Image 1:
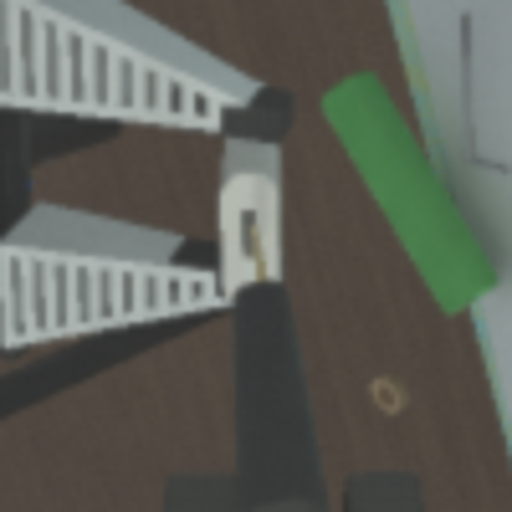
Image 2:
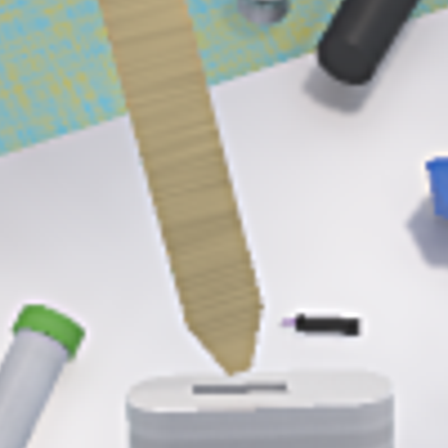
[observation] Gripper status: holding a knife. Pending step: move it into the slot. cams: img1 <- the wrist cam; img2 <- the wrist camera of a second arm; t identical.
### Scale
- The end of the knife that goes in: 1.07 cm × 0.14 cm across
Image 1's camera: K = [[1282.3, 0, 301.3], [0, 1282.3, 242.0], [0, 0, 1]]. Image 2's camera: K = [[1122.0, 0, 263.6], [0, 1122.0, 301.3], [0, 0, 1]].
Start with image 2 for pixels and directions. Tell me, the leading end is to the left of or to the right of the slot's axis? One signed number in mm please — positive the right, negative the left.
0.0
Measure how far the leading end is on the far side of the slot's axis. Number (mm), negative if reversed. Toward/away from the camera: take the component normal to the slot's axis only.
2.1
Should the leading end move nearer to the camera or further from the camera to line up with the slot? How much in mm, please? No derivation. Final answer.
2.1 mm nearer
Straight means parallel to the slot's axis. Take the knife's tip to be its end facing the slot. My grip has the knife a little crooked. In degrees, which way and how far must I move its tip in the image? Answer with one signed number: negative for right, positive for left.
12.7°
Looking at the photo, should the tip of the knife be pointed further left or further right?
It should be pointed further left.
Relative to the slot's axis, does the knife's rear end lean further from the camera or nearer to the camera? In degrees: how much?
2.1° further
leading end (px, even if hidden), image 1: [257, 238]
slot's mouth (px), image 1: [249, 234]
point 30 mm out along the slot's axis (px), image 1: [246, 300]
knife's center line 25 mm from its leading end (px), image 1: [261, 269]
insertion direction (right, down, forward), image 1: [-0.02, -0.47, 0.88]
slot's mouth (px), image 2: [239, 388]
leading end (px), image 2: [239, 372]
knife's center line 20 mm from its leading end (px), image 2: [202, 232]
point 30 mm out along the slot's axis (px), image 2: [234, 167]
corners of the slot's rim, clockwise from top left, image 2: [192, 386], [285, 382], [288, 391], [192, 395]
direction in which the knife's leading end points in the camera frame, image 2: [0.24, 0.94, 0.24]
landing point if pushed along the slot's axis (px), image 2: [239, 383]
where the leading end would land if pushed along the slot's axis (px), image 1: [258, 234]
